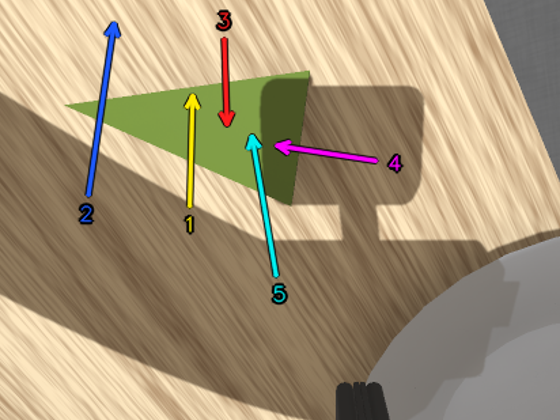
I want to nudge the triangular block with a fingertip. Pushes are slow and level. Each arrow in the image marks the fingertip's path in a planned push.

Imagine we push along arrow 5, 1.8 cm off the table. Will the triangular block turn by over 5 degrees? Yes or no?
Yes
